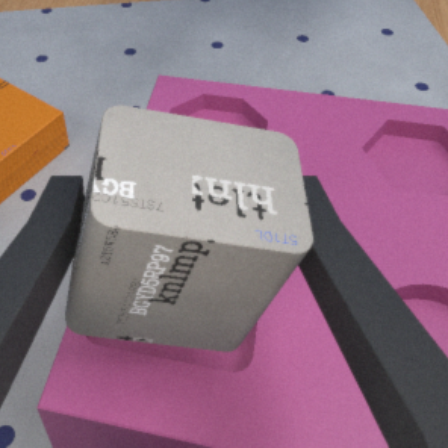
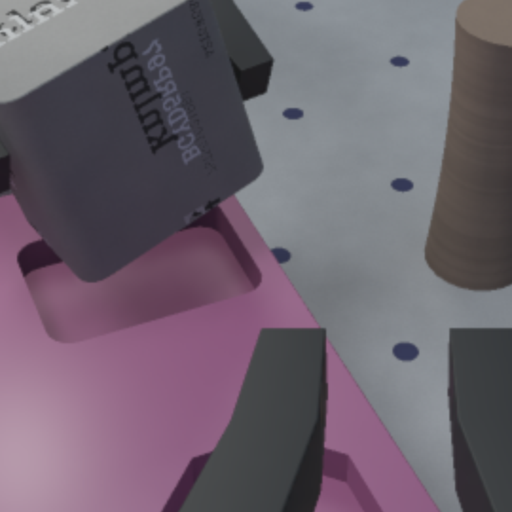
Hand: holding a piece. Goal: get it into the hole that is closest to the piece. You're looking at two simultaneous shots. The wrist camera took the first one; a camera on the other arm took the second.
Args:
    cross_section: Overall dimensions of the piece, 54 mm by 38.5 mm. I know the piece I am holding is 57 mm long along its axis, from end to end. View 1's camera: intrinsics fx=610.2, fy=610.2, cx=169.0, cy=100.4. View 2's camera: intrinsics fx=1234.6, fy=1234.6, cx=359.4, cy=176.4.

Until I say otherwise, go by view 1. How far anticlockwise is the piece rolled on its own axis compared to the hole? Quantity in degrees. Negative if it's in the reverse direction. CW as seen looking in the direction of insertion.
12
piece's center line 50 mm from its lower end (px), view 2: (78, 34)
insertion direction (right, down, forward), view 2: [-0.05, 0.79, 0.61]
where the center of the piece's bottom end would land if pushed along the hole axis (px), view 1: (158, 315)
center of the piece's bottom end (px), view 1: (156, 283)
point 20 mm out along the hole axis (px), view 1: (174, 268)
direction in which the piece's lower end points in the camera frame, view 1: [-0.22, 0.69, 0.69]
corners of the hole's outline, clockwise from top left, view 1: (113, 239), (263, 265), (250, 375), (78, 341)
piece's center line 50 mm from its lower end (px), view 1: (197, 189)
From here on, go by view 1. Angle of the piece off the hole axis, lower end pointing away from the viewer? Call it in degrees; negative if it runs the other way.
4
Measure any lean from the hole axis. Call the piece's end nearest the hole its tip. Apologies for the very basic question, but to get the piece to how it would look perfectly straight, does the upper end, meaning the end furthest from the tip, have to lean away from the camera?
Yes
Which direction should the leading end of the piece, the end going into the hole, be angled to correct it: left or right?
right
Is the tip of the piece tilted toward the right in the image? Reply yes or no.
no
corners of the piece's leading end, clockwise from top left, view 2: (18, 212), (192, 104), (272, 169), (89, 290)
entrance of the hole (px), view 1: (175, 301)
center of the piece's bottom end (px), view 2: (144, 191)
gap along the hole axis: 18.9 mm
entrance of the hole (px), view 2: (139, 266)
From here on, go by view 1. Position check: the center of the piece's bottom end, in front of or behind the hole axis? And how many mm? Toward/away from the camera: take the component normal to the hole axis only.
in front, 4.6 mm
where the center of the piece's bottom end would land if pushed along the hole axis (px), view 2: (148, 248)
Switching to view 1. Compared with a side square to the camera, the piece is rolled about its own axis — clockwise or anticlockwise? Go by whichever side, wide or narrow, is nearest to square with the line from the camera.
anticlockwise
